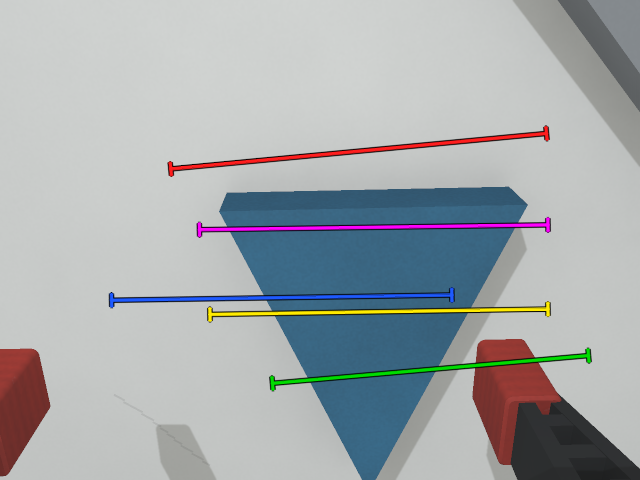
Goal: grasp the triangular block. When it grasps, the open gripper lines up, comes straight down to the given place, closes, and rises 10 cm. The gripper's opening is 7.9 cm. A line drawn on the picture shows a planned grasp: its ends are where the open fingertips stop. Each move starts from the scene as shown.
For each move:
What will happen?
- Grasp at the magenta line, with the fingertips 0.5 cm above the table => It's held firmly, and lifts cleanly.
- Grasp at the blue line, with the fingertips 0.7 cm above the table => A finger hits the triangular block on the way in.
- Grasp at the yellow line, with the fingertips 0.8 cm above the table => It's held firmly, and lifts cleanly.
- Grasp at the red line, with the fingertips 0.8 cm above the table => The fingers miss it, and close on air.
